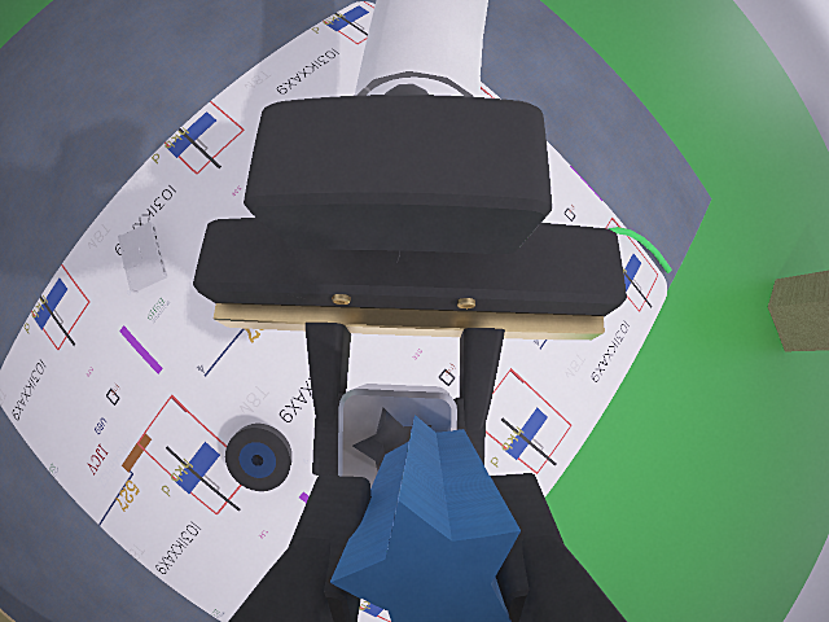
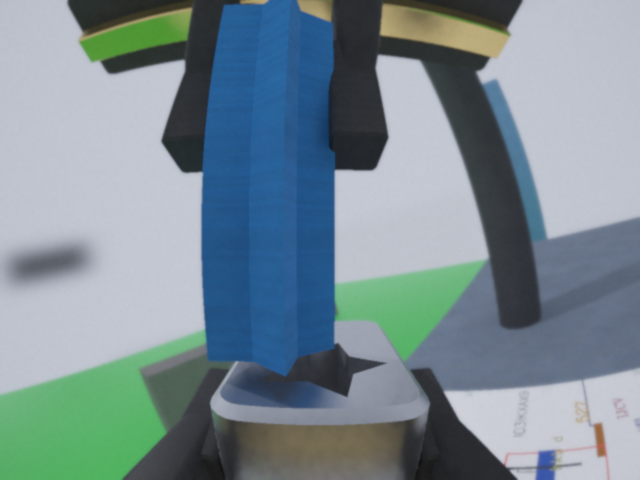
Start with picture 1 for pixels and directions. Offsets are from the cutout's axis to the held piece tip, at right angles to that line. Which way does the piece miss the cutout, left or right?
right
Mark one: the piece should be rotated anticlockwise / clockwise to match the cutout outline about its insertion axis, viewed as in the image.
clockwise
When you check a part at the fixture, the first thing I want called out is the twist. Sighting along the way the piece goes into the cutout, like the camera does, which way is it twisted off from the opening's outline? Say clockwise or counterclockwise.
counterclockwise
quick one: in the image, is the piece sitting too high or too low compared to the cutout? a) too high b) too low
b
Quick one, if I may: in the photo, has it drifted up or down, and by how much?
Down, 0.8 mm
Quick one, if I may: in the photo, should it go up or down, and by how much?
Up, 0.8 mm
